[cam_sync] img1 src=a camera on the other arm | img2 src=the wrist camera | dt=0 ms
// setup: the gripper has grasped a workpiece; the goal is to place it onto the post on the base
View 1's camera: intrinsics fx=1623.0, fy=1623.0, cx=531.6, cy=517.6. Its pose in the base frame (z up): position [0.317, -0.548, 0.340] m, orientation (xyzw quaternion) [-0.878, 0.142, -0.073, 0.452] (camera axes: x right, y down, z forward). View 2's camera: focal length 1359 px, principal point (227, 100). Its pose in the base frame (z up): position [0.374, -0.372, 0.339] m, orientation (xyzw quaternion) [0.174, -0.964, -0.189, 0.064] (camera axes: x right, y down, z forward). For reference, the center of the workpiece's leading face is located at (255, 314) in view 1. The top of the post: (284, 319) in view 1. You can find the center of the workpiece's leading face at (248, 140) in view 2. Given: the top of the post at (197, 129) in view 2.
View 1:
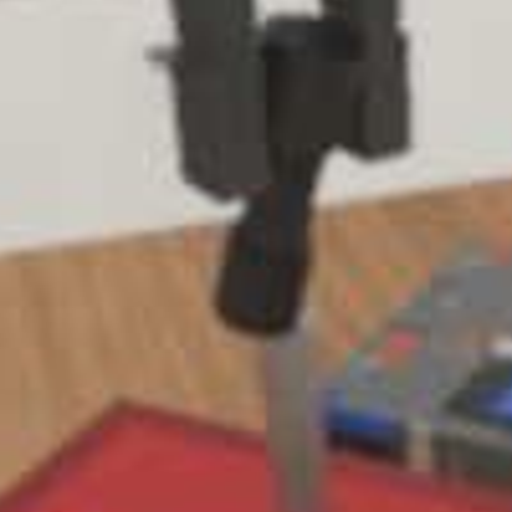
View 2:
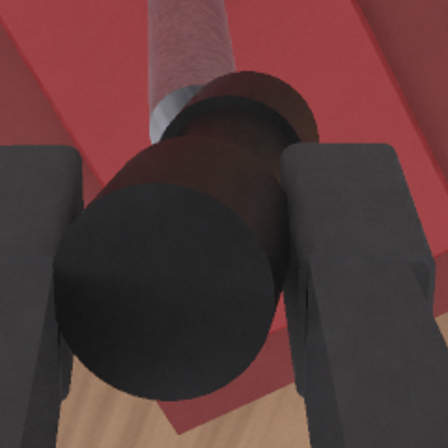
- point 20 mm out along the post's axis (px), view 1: (272, 200)
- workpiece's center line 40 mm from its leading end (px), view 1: (307, 74)
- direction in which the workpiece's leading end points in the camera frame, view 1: [-0.28, 0.76, 0.59]
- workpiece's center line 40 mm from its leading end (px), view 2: (177, 266)
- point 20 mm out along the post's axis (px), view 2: (206, 226)
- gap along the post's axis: 2.6 mm
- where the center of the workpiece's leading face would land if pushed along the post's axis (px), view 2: (246, 129)
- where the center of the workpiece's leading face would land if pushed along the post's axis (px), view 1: (257, 329)

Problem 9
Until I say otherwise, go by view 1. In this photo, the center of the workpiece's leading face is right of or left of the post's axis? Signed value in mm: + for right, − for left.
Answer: -4.3

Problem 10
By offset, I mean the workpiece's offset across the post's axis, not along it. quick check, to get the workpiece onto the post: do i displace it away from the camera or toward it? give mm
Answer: away from the camera, 2.3 mm

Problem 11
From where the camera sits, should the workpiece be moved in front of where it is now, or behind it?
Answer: behind

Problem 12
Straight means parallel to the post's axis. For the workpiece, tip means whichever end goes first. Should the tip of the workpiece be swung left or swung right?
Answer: It should be swung right.

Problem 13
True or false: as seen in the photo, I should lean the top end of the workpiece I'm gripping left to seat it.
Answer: True

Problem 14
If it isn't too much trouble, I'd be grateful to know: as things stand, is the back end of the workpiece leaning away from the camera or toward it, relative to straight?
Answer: Toward
